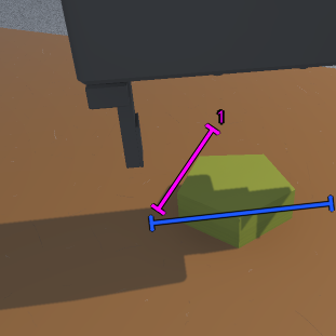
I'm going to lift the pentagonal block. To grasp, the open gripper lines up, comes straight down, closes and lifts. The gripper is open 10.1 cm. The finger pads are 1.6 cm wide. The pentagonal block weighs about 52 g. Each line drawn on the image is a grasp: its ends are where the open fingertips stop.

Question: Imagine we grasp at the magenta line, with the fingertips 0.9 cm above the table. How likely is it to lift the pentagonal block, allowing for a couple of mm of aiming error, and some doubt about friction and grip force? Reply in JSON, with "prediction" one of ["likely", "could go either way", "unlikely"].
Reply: {"prediction": "unlikely"}
